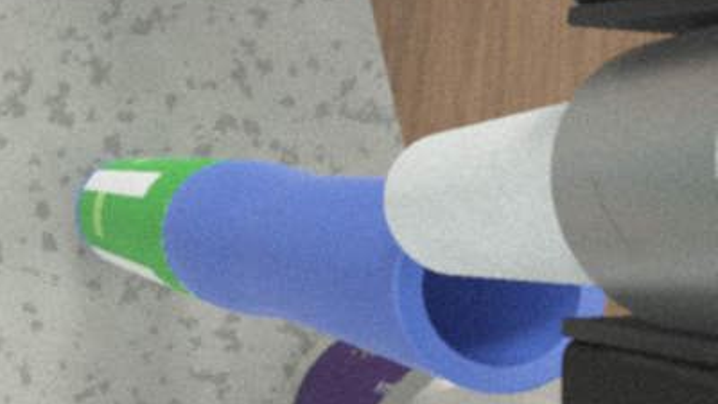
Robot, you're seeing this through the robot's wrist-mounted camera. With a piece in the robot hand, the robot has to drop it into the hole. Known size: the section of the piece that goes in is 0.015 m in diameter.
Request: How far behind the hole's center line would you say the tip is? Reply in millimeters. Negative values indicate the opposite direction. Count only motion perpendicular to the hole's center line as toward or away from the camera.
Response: -6.8

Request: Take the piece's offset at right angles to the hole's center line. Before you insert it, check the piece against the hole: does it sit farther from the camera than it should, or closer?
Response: Closer

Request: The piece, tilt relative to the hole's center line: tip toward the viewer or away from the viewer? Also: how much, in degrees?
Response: toward, 2°

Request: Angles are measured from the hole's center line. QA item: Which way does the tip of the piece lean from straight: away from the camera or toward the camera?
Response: The tip leans 2° toward the camera.

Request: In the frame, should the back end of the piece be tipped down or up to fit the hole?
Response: down

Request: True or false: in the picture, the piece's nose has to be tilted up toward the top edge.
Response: True
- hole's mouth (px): (501, 288)
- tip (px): (453, 203)
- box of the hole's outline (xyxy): [422, 209, 580, 367]
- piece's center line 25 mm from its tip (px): (654, 187)
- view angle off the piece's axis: 32°
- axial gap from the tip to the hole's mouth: 2.0 mm
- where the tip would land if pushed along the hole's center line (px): (442, 202)
